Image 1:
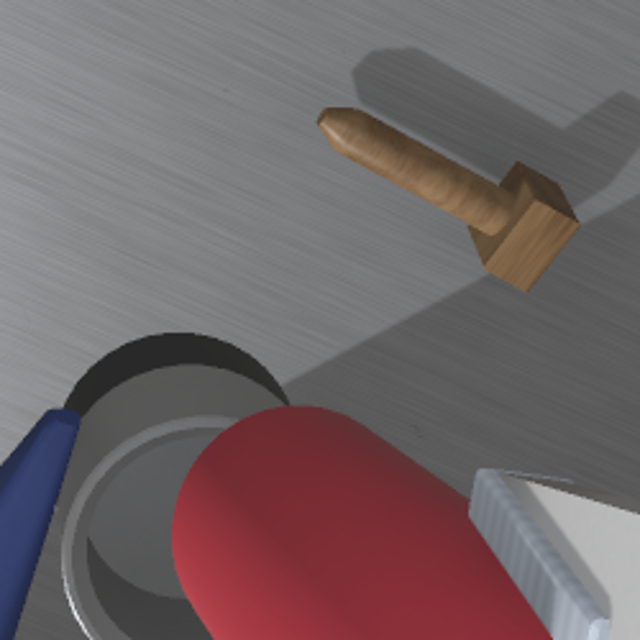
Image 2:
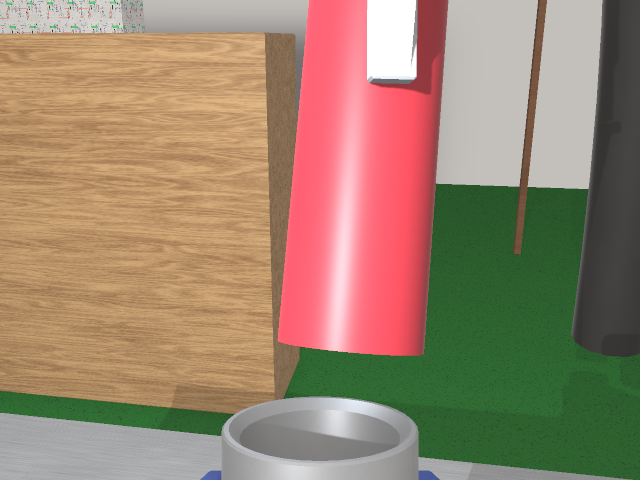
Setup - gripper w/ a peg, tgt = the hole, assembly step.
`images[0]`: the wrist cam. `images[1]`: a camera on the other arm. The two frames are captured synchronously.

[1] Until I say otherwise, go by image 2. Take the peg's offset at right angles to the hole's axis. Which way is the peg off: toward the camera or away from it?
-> Away from the camera, 11.2 mm.

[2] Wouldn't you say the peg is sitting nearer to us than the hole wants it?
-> No

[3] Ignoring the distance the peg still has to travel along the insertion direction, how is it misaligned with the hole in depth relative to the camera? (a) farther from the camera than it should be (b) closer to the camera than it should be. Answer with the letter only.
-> a

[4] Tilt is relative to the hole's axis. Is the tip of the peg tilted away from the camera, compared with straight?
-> No

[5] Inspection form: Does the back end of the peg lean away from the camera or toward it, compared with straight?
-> The back end leans 8° away from the camera.

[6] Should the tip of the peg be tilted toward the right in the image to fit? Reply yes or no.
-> yes

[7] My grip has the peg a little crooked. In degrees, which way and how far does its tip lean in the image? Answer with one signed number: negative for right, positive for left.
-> 5°

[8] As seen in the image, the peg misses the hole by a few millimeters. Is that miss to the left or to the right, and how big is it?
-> To the right, 6.0 mm

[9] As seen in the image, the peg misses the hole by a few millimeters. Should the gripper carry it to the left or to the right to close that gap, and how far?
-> To the left, 6.0 mm
